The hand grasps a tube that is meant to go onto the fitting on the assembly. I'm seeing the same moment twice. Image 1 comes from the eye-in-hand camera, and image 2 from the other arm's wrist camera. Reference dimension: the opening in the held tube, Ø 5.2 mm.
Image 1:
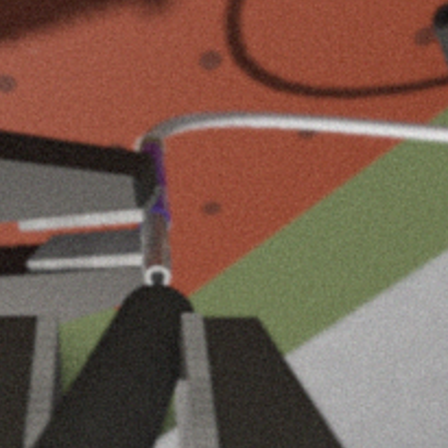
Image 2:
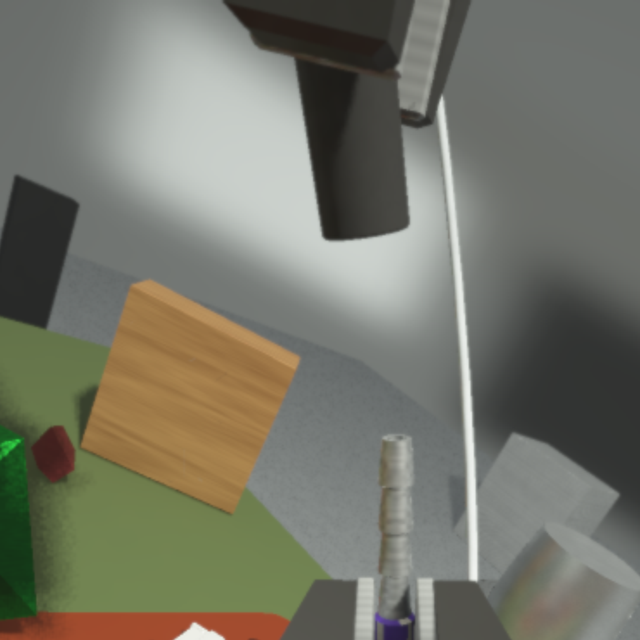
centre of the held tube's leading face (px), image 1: (157,320)
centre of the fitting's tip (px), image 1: (157,277)
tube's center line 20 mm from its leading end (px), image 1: (128,381)
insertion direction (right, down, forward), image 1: [0.06, -0.46, 0.88]
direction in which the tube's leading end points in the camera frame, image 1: [0.24, -0.37, 0.90]
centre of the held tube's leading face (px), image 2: (366,232)
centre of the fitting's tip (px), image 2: (396,437)
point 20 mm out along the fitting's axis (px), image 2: (398,263)
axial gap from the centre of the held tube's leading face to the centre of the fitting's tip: 23 mm
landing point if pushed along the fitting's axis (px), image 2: (367,437)
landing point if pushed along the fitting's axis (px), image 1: (154,255)

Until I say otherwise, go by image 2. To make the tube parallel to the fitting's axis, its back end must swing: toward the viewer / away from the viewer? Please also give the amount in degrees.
9° away

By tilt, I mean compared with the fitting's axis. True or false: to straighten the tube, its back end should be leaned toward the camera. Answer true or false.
false

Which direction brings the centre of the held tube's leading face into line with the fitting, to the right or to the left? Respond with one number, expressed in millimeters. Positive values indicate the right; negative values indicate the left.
4

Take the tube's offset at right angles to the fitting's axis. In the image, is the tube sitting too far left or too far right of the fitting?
Left
